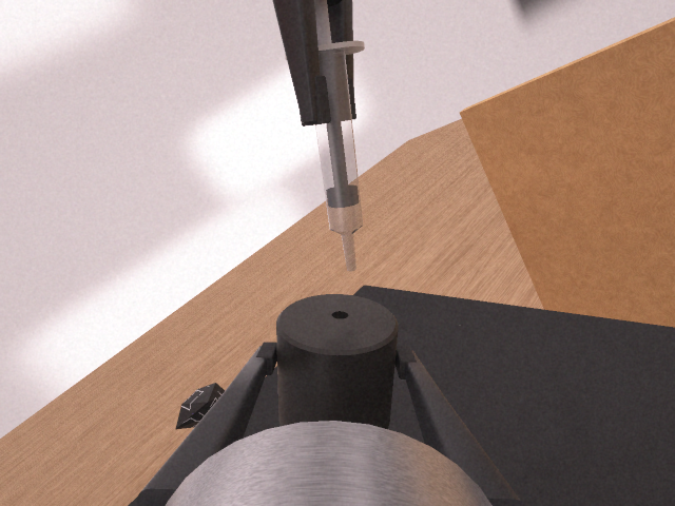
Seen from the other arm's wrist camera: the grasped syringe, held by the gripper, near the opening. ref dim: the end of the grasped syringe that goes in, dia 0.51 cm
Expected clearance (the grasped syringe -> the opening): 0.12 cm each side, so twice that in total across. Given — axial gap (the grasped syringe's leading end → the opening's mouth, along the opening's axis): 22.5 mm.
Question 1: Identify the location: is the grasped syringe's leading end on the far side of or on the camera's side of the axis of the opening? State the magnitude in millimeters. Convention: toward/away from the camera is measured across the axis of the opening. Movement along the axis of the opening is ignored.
Camera's side, 2.4 mm
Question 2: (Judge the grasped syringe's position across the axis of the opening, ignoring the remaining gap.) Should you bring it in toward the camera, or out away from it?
Out away from it
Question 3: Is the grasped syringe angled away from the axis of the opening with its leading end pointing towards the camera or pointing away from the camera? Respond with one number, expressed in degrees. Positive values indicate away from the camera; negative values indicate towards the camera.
+4
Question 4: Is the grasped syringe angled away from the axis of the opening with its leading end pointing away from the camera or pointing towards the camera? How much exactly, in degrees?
Away, 4°
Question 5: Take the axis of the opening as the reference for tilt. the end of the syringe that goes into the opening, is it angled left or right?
right
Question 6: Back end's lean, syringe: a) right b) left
b
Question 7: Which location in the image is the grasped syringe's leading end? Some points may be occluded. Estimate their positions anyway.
(351, 269)
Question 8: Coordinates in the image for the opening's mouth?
(340, 315)
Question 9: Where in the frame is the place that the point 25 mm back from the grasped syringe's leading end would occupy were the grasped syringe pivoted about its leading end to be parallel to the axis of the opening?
(354, 209)
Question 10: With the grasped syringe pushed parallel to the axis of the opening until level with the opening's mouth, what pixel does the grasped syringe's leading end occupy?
(349, 318)
